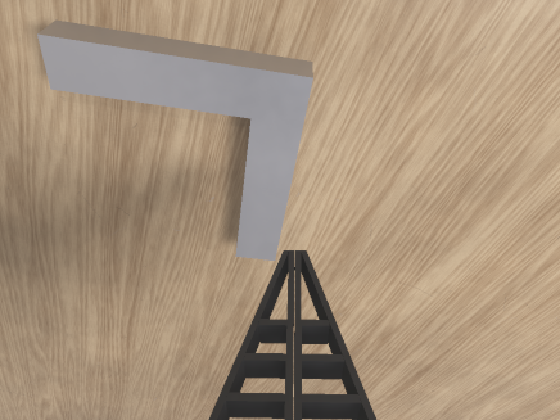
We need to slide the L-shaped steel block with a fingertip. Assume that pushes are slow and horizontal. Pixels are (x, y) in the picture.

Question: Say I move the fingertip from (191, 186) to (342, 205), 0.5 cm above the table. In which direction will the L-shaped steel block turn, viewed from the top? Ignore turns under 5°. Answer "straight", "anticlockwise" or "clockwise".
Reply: anticlockwise

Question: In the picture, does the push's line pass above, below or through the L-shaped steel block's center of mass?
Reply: Below it

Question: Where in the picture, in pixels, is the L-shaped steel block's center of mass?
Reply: (226, 135)
